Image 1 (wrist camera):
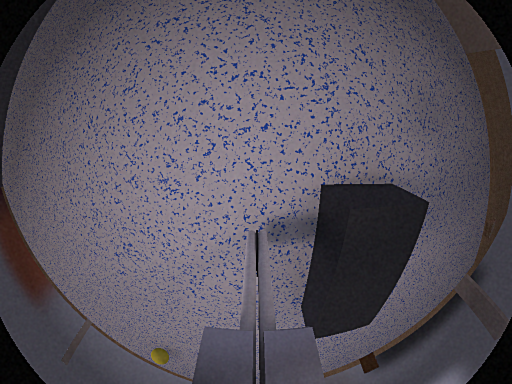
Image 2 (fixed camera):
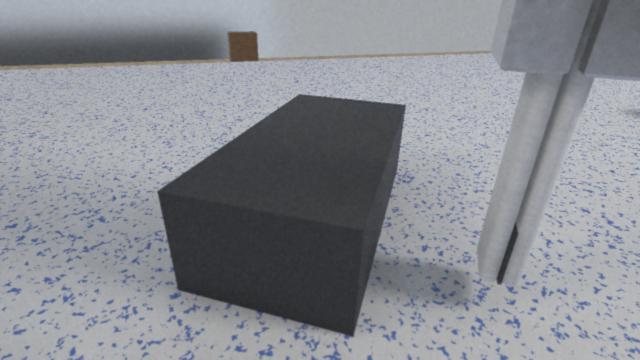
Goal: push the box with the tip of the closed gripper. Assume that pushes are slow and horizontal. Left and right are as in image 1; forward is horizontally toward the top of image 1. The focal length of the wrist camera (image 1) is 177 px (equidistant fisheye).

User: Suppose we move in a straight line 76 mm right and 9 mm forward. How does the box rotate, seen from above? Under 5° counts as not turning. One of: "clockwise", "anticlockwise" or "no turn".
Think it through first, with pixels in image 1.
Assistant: The push goes from (256, 243) to (356, 228).
In image 1, it goes mostly right.
The center of mass is at (355, 272). Projected to the push's height, it's at (351, 265).
The push's line passes above the center of mass.
Pushing right, above the center of mass, turns it clockwise.
Answer: clockwise

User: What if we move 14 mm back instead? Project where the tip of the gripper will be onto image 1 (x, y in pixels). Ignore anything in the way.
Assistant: (256, 258)

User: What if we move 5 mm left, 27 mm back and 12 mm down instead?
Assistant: (250, 261)

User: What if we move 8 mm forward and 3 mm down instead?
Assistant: (256, 231)
